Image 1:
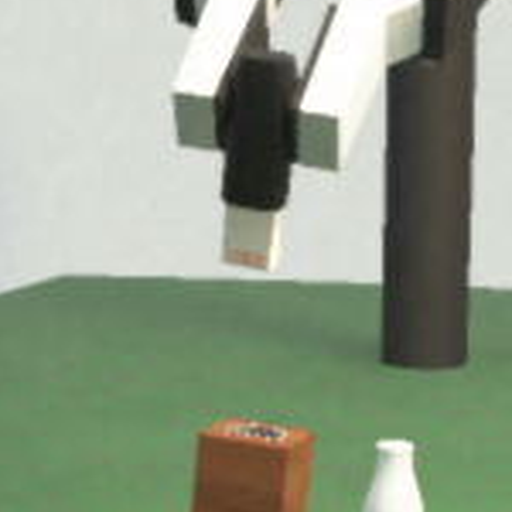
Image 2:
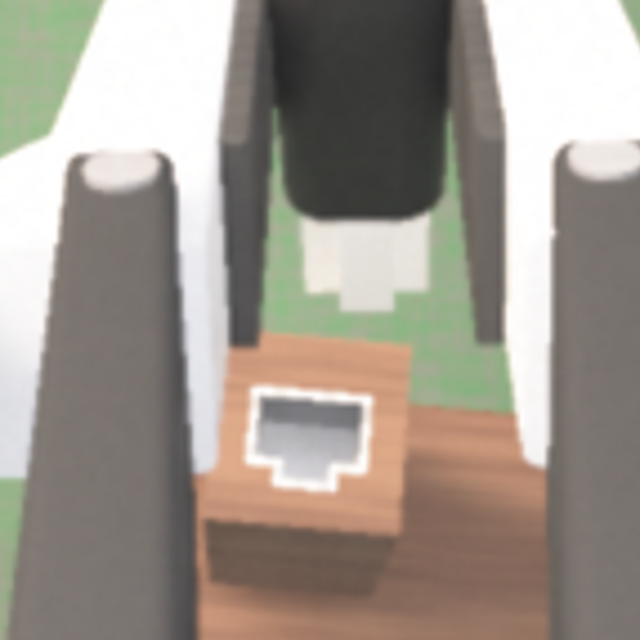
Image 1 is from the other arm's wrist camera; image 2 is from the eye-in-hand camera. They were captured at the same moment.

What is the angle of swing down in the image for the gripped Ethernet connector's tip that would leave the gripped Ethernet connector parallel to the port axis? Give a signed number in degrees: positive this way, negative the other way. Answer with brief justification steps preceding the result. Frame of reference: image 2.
Tip at [366, 262]
30 mm back along its center line: [361, 69]
If it were straight, that would be at [387, 156]
The difference has a component of 92.4 px up in the image
At about 11.18 px/mm, that's 92.4 / 11.18 = 8.3 mm
Its tail end leans asin(8.3 / 30) = 16° that way, so its tip points down in the image
Answer: -16
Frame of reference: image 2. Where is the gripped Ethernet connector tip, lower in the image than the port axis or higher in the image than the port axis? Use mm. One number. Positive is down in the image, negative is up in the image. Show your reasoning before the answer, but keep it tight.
Tip at [366, 262], port at [309, 429]
Gap along the axis ≈ 40.8 mm
Pushed straight in, it lands at [345, 365]
Its miss has a component of 65.0 px up in the image
Scale that way ≈ 8.71 px/mm
Offset = 65.0 / 8.71 = 7.5 mm
Answer: -7.5
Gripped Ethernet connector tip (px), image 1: [248, 262]
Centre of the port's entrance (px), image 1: [257, 432]
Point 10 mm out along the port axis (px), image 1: [261, 391]
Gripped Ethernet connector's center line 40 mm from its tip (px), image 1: [264, 95]
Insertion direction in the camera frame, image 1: [-0.08, 0.97, 0.21]
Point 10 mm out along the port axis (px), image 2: [312, 410]
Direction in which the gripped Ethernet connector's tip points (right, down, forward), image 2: [0.02, 0.66, 0.75]
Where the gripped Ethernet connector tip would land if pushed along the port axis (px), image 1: [232, 435]
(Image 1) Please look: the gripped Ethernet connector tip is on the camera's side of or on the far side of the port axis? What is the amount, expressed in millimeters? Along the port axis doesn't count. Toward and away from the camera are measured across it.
Camera's side, 6.3 mm
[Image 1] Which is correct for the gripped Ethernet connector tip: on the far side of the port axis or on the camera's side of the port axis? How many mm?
Camera's side, 6.3 mm
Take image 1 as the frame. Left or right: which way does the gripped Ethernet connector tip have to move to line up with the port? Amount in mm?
Right, 5.8 mm
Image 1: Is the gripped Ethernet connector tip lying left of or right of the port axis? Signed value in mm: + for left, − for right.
5.8
